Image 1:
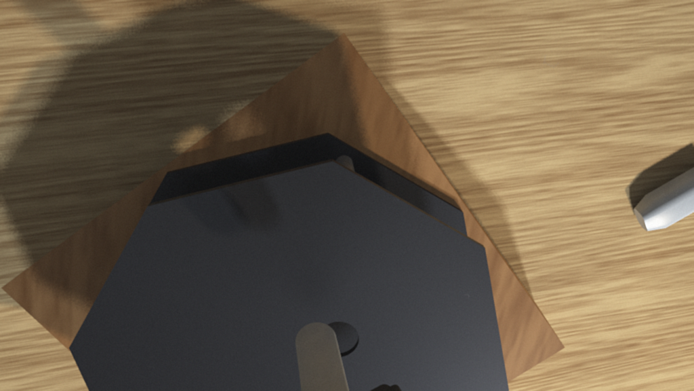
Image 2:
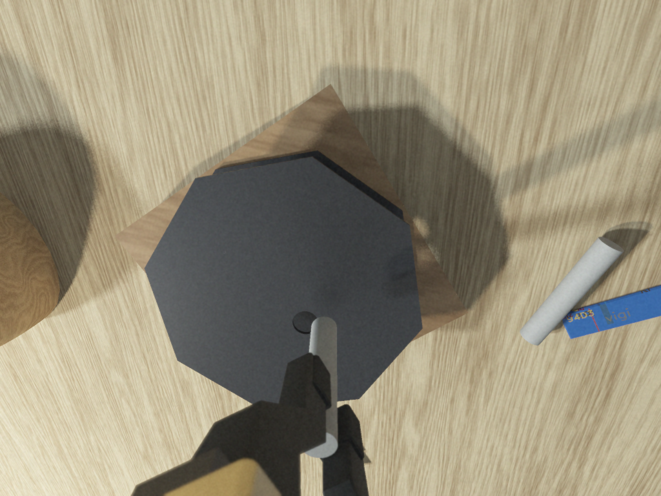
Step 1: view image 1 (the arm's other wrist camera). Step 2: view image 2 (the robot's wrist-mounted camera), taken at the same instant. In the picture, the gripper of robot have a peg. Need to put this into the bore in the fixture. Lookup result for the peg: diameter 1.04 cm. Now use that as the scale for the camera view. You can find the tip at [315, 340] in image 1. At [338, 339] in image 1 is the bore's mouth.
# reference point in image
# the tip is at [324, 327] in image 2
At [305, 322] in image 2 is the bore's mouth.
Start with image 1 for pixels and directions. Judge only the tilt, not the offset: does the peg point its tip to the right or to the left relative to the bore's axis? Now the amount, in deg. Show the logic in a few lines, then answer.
Tip at [315, 340]
10 mm back along its center line: [319, 362]
If it were straight, that would be at [317, 364]
The difference has a component of 3.1 px to the right
At about 4.18 px/mm, that's 3.1 / 4.18 = 0.7 mm
Its rear end leans asin(0.7 / 10) = 4° that way, so its tip points to the left
So: 4 degrees left

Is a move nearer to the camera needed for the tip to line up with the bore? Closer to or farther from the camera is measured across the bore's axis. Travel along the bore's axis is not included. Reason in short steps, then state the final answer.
Image 1: tip at [315, 340], bore at [338, 339]
Image 2: tip at [324, 327], bore at [305, 322]
Let g be the gap along the axis, d the offset away from image 1's camera, and s the offset to the right in image 1
s ≈ -5.9 mm
In image 1 it looks -0.4 mm out along the axis: 0.56 g + 0.83 d + 0.02 s = -0.4
In image 2 it looks 7.9 mm across the axis (right is positive): -0.98 d + 0.22 s = 7.9
Solving: g = 13.4 mm, d = -9.4 mm
So: No

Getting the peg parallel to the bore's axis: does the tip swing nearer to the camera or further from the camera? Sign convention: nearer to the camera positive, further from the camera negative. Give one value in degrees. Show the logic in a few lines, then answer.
If it were straight, the peg would be seen about 34° from end-on
It's seen about 31° from end-on
Its rear end leans 34 - 31 = 3° nearer to the camera, so its tip points further from the camera
So: +3
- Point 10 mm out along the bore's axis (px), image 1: [340, 361]
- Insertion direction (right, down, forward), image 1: [-0.07, -0.36, 0.93]
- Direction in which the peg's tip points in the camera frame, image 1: [-0.14, -0.32, 0.94]
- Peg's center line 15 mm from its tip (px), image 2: [323, 350]
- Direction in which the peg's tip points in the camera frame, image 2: [0.01, -0.40, 0.92]
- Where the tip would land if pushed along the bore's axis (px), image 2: [326, 311]
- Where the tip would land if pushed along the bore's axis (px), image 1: [314, 312]
